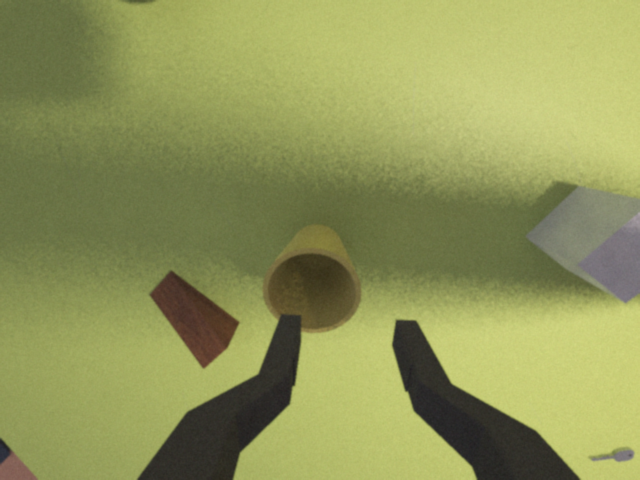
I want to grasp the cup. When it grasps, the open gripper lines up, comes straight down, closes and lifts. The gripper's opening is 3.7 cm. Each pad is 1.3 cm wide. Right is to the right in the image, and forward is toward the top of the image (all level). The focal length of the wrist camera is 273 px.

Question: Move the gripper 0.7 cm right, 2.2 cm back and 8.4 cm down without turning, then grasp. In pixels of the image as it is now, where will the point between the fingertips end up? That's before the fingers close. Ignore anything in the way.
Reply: (349, 276)

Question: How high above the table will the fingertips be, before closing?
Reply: 5.0 cm

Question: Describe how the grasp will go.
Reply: It's held firmly, and lifts cleanly.
